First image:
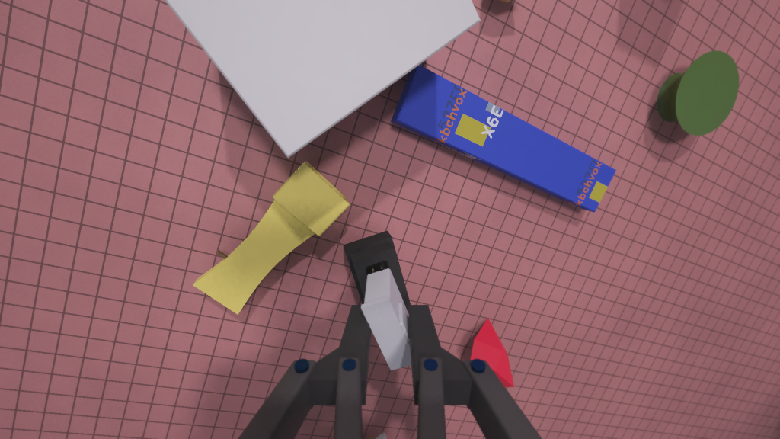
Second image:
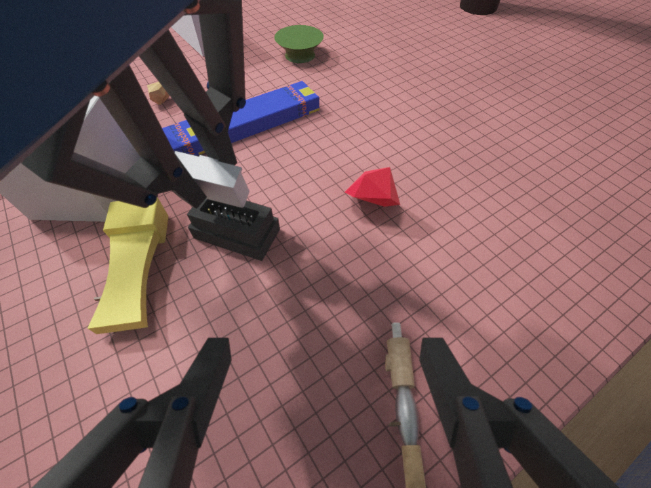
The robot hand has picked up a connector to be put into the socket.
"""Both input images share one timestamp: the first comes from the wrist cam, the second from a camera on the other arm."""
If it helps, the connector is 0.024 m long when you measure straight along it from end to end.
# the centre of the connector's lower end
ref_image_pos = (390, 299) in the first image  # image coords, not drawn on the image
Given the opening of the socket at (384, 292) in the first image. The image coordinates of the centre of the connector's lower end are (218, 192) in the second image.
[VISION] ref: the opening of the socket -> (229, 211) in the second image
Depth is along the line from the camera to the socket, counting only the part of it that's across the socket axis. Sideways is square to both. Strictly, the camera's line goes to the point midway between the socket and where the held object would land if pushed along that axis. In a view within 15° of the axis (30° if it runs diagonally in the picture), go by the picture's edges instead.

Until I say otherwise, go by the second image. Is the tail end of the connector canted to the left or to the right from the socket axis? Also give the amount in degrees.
7 degrees left
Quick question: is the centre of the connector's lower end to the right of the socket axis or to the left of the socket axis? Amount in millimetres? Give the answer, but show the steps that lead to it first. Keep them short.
Leading end at (218, 192), socket at (229, 211)
Gap along the axis ≈ 13.8 mm
Pushed straight in, it lands at (224, 208)
Its miss has a component of 3.7 px to the left
Scale that way ≈ 1.81 px/mm
Offset = 3.7 / 1.81 = 2.0 mm
Answer: 2.0 mm left
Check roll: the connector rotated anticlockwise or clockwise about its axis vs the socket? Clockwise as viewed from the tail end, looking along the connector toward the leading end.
Anticlockwise
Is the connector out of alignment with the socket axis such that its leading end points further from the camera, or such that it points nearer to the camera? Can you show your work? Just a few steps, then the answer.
If it were straight, the connector would be seen about 45° from end-on
It's seen about 32° from end-on
Its tail end leans 45 - 32 = 13° nearer to the camera, so its leading end points further from the camera
Answer: Further
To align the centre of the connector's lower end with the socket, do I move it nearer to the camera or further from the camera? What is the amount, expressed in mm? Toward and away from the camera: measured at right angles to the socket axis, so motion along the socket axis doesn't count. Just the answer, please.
2.8 mm nearer
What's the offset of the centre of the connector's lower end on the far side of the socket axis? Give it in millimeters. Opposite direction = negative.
2.8
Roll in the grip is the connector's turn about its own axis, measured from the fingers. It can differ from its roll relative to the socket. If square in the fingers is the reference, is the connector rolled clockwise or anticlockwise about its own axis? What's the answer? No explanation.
Anticlockwise
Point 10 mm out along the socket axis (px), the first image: (389, 302)
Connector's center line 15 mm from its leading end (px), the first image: (390, 322)
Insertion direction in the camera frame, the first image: [-0.22, -0.25, 0.94]
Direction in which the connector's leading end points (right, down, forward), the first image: [0.00, -0.39, 0.92]
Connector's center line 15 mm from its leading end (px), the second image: (209, 178)
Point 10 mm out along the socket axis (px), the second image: (225, 199)
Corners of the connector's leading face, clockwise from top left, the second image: (194, 176), (250, 190), (243, 208), (186, 193)
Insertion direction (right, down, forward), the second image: [0.00, 0.56, 0.83]
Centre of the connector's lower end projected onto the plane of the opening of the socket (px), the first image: (384, 286)
